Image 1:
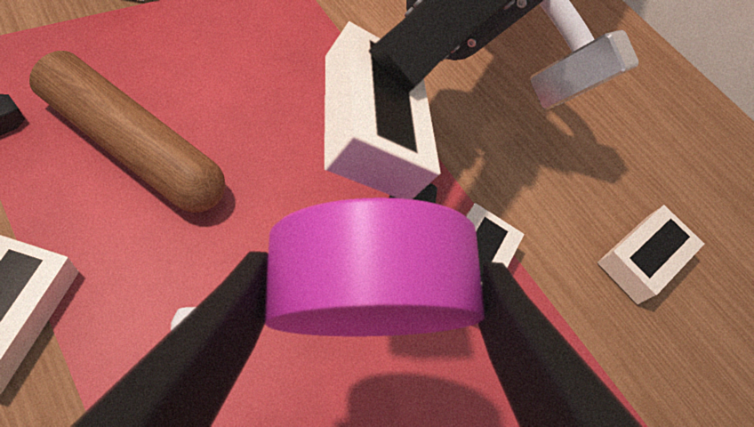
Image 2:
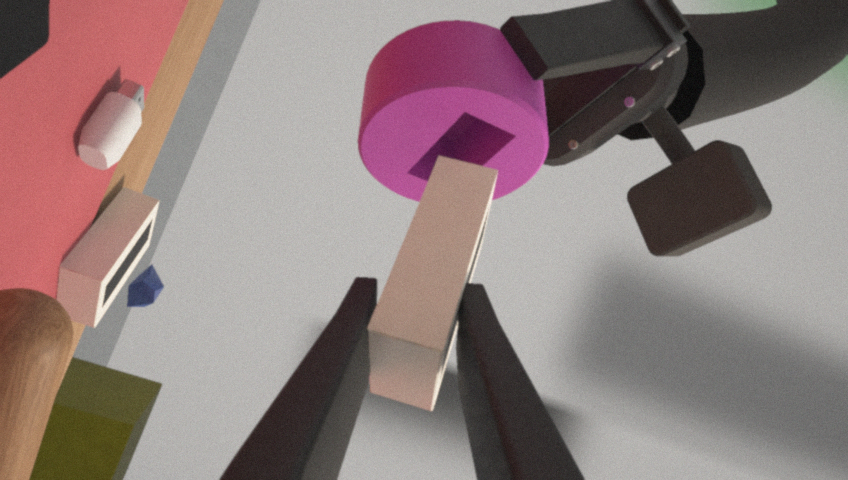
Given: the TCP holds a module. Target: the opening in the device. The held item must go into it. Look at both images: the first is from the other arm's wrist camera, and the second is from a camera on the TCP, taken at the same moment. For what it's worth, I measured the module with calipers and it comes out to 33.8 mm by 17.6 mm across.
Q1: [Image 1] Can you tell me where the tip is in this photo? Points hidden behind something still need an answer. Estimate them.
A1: [383, 172]
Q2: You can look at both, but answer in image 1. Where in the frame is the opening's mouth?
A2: [376, 232]
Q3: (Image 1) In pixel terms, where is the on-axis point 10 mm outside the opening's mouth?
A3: [375, 202]
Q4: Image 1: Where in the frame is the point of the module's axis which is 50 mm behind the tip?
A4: [375, 75]
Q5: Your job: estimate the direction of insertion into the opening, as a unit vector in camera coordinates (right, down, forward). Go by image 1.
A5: [0.03, 0.94, -0.35]
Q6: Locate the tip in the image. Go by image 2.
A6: [462, 201]
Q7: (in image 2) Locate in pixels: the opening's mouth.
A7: [458, 155]
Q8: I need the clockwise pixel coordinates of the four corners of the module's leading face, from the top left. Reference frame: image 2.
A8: [440, 156], [496, 169], [481, 241], [432, 228]
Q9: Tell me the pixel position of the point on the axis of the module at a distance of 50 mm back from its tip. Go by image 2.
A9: [415, 337]
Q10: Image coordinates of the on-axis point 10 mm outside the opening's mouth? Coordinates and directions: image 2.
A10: [458, 179]
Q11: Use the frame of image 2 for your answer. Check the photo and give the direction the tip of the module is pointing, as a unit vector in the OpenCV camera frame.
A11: [0.28, -0.74, 0.61]
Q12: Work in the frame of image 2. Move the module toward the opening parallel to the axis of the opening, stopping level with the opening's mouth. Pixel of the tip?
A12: [462, 150]
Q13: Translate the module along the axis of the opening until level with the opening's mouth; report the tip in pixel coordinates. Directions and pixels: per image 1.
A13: [385, 232]
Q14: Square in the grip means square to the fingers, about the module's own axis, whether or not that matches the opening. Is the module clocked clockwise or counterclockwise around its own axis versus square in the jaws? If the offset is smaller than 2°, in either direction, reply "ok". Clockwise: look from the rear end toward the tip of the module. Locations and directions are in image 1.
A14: ok
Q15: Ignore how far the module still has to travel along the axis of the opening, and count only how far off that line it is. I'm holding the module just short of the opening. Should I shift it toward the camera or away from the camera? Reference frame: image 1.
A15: I should shift it toward the camera.
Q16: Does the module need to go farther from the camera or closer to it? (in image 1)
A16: Closer to the camera, by 0.8 mm.
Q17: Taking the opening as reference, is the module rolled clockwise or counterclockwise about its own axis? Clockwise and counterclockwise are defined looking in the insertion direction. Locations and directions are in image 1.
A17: counterclockwise
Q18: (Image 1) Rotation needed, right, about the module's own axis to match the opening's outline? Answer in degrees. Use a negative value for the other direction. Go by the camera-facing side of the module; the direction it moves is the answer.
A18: -29
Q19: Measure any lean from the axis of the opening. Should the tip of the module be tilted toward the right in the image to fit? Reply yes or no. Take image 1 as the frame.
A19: no
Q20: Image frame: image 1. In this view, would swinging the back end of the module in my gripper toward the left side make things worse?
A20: Yes
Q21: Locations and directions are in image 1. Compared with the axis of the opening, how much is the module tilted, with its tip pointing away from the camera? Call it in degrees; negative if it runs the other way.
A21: -17
